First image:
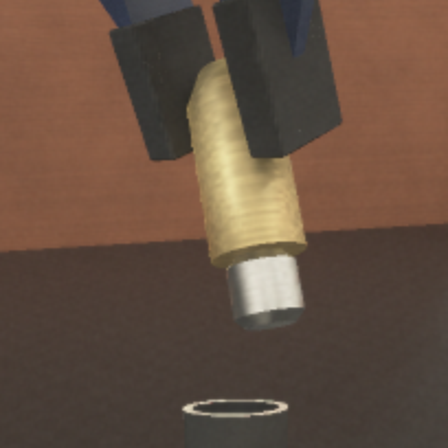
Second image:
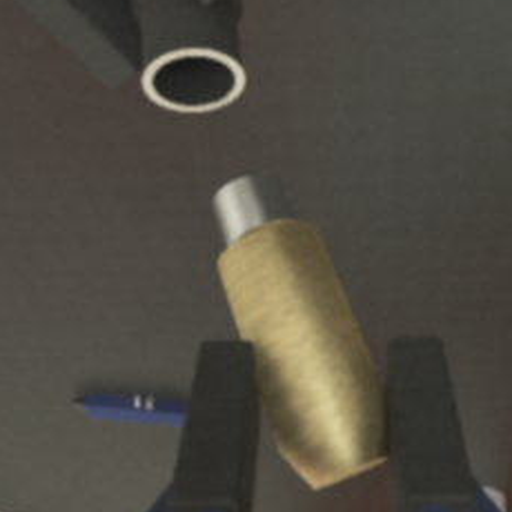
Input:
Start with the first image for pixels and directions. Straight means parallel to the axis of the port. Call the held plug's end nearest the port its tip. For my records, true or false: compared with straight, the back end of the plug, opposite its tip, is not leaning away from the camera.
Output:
False
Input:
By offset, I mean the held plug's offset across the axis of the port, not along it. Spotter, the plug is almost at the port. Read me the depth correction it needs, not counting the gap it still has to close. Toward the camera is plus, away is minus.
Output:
+16 mm
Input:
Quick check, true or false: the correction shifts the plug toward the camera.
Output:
True
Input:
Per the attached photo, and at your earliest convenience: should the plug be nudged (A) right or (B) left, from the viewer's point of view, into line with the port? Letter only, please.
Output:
B
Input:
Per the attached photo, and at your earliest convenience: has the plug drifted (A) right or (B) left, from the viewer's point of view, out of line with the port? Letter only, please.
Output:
A
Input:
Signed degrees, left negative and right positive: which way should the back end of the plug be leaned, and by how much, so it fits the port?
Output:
+9°
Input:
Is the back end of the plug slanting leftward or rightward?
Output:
It slants leftward.
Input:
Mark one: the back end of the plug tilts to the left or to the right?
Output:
left
